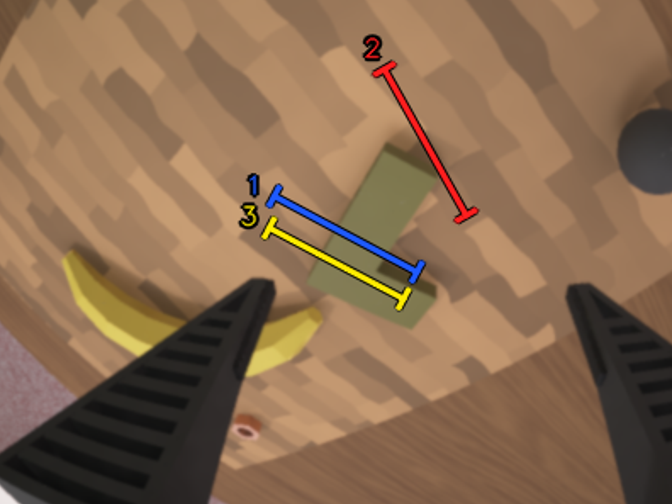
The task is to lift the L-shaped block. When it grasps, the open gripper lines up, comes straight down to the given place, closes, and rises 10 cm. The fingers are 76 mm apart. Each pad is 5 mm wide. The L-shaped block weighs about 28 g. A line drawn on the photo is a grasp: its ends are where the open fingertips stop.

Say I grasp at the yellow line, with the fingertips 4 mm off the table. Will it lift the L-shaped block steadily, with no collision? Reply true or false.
false
